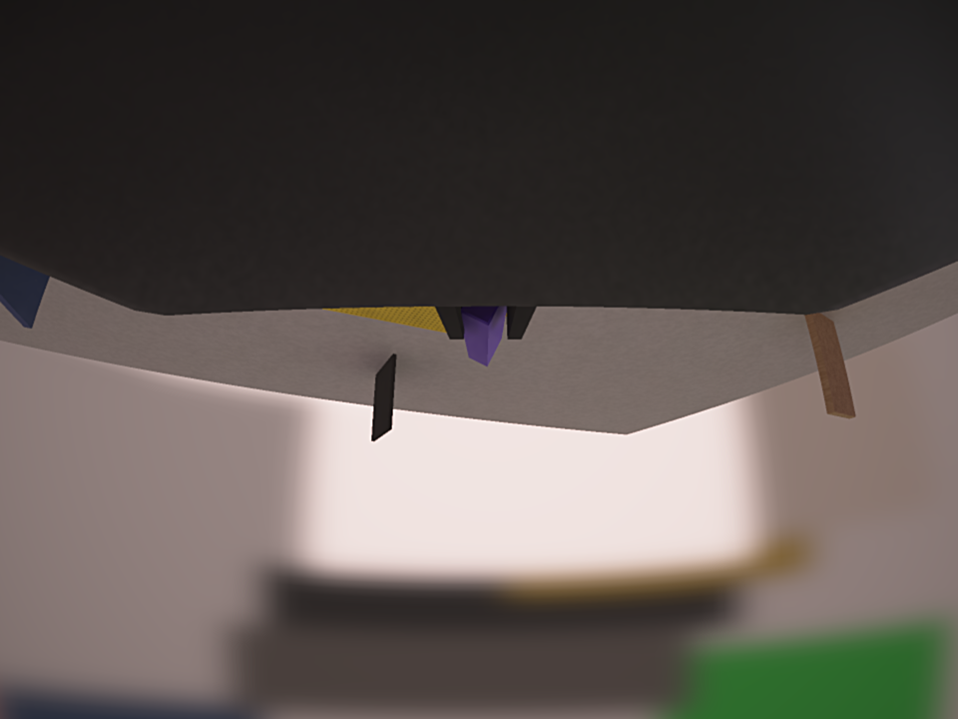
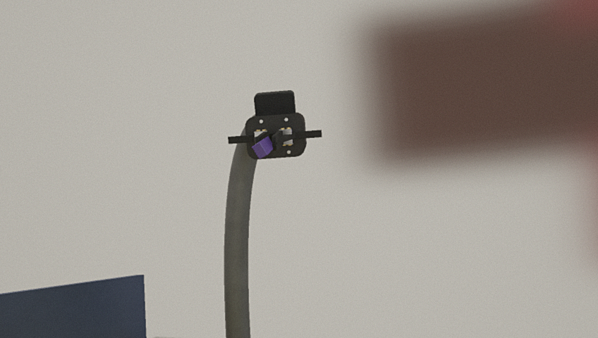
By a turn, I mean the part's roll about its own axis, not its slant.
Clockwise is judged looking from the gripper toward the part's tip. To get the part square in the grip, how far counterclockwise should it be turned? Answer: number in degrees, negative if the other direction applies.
+27
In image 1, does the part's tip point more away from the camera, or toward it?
away
